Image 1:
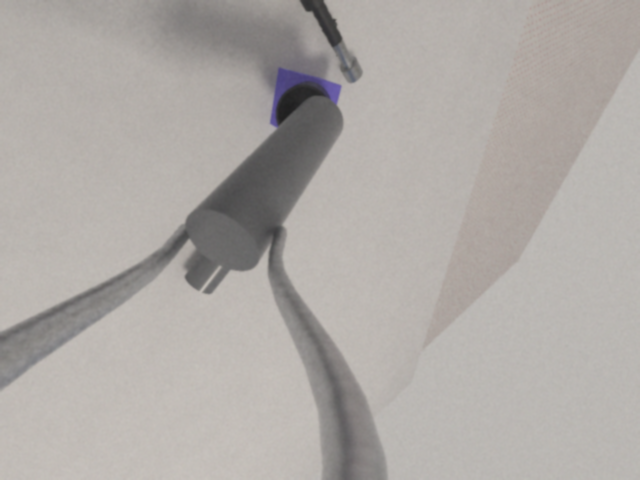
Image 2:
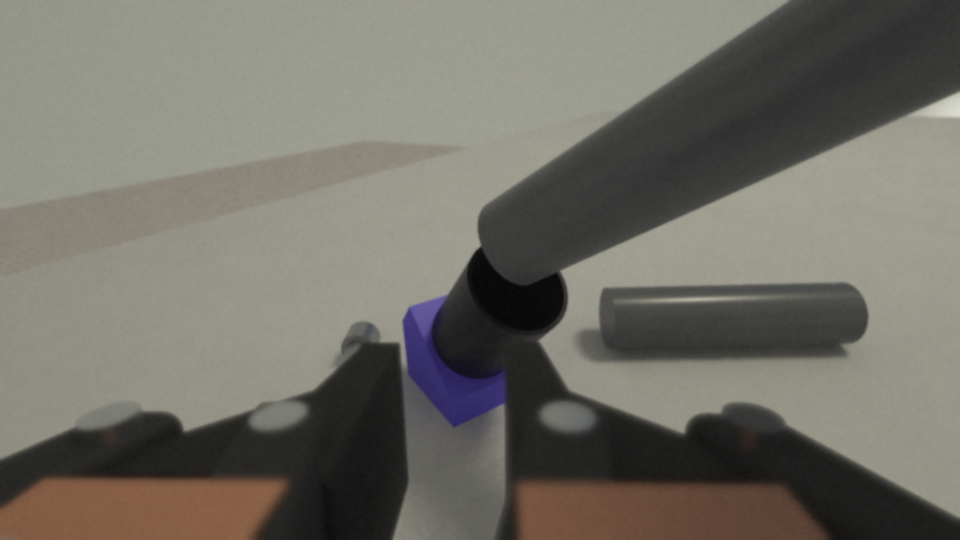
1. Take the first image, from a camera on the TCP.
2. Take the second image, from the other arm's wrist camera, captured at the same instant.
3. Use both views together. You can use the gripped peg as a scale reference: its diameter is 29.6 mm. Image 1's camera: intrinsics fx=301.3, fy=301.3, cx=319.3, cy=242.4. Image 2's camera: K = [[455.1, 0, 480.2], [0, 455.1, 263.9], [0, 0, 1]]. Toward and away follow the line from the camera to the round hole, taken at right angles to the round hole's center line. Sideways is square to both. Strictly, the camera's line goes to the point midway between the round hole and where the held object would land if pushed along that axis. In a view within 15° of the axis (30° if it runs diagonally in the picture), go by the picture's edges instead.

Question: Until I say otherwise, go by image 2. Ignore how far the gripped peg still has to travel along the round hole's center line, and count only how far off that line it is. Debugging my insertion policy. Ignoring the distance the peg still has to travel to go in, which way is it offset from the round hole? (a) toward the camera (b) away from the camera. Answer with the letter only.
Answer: b
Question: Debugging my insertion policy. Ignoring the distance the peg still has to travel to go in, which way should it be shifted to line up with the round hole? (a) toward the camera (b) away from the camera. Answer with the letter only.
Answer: a
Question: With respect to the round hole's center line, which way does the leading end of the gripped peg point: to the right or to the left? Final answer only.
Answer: left
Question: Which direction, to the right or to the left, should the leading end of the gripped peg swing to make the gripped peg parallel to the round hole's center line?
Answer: right
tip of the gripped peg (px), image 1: [320, 121]
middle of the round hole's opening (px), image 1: [303, 116]
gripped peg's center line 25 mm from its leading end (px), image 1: [306, 138]
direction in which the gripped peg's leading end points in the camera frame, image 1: [0.31, -0.66, 0.68]
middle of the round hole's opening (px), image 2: [519, 284]
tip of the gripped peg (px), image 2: [512, 241]
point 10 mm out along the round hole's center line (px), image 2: [531, 269]
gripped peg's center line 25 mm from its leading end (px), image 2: [573, 208]
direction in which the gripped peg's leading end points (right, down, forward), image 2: [-0.65, 0.35, 0.67]
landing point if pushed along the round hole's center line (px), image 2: [500, 257]
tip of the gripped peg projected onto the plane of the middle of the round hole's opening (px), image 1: [320, 118]
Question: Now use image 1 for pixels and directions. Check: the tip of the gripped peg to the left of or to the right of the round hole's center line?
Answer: right
